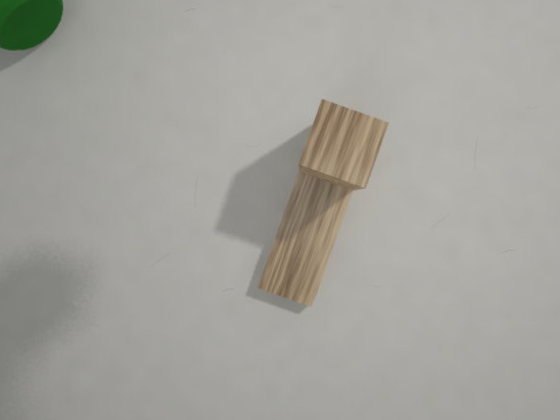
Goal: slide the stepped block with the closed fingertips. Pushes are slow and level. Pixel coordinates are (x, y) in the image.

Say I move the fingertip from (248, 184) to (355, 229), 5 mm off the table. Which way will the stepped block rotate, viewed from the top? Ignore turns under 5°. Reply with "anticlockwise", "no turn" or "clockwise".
anticlockwise

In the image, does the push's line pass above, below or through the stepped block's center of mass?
Below it

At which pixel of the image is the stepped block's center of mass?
(328, 175)

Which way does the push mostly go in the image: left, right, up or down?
right
